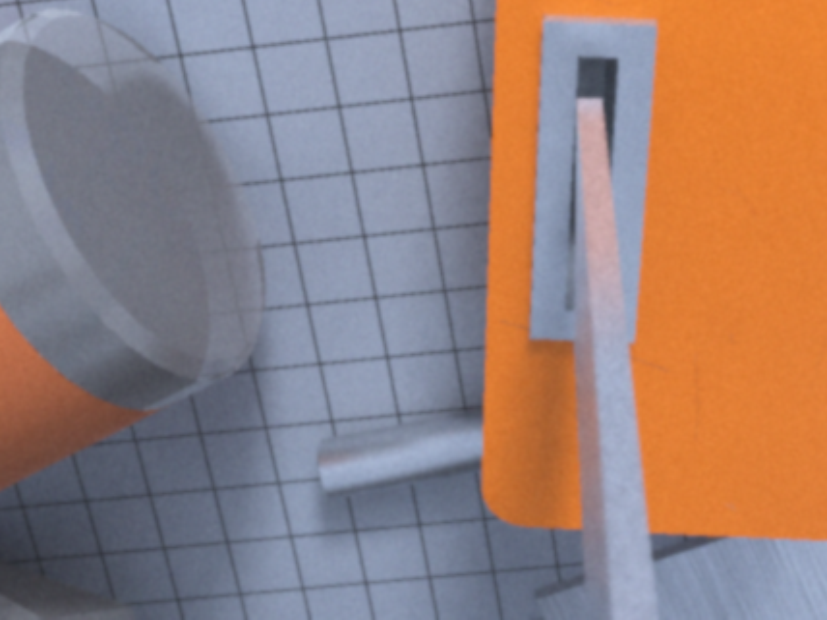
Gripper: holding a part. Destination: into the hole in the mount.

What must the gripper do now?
Twist the part 2.2 degrees clockwise, as seen from its back end. Then push it straight in.
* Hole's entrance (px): (590, 188)
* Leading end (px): (587, 228)
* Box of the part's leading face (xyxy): [574, 98, 601, 350]
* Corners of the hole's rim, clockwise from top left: (577, 56), (618, 58), (602, 312), (564, 310)
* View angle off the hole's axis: 26.6 degrees
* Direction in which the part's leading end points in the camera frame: [0.00, -0.35, 0.94]
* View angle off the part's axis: 27.5 degrees
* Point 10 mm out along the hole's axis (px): (591, 227)
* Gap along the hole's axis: 1.05 cm
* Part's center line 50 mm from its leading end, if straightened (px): (592, 513)
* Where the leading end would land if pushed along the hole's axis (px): (586, 187)
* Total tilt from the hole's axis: 1.5 degrees
